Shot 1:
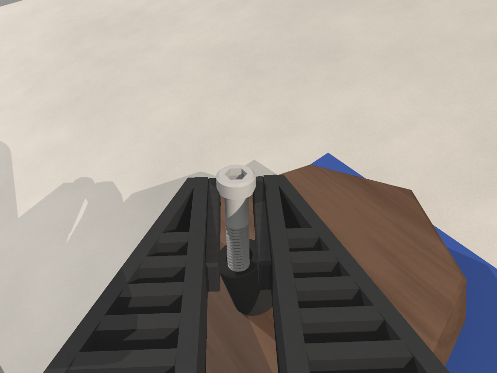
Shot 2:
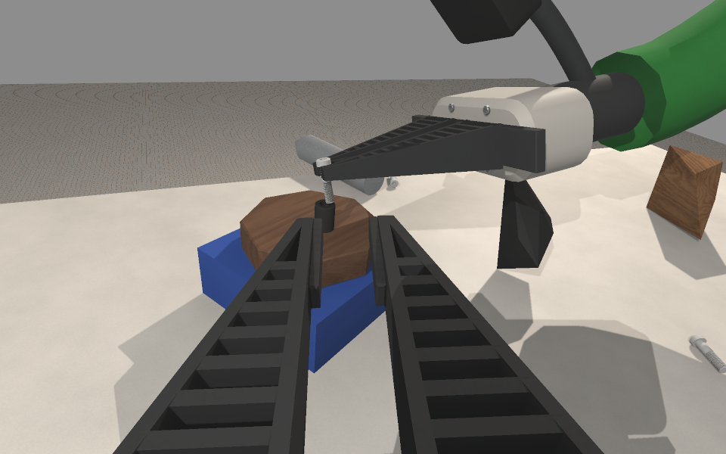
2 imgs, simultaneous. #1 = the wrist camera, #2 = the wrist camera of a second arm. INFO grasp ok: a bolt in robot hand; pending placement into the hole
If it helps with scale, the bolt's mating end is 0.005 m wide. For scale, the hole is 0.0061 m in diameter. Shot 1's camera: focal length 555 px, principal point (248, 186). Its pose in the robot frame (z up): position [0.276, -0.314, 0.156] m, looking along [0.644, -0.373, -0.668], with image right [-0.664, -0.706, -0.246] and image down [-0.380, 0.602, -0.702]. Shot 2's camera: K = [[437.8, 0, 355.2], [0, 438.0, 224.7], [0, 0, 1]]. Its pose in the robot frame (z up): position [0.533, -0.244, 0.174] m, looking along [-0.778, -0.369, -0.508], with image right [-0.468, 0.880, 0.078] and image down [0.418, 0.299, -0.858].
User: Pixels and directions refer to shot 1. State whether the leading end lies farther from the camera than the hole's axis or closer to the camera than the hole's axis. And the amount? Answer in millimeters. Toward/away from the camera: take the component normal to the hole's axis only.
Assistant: closer, 2.7 mm
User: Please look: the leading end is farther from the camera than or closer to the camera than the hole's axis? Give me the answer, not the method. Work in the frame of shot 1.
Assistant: closer
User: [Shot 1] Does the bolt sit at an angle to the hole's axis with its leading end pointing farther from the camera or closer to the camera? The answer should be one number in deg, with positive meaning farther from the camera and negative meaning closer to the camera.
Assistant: -4
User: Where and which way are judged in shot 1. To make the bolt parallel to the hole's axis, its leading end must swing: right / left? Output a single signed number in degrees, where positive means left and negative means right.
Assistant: -15
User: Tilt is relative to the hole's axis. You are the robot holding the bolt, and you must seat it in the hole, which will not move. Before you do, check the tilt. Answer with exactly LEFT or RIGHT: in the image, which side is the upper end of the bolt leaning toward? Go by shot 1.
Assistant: RIGHT
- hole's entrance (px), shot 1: (239, 256)
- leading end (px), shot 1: (238, 264)
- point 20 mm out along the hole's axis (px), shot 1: (213, 194)
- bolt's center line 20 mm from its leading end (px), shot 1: (236, 189)
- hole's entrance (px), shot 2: (325, 203)
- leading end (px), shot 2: (330, 202)
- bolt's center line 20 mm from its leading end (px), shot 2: (324, 166)
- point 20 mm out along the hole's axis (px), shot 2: (326, 169)
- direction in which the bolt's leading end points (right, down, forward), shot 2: [0.14, 0.93, 0.35]
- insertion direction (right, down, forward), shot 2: [-0.08, 0.86, 0.51]
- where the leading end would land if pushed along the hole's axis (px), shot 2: (330, 203)
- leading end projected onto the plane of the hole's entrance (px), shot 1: (239, 266)
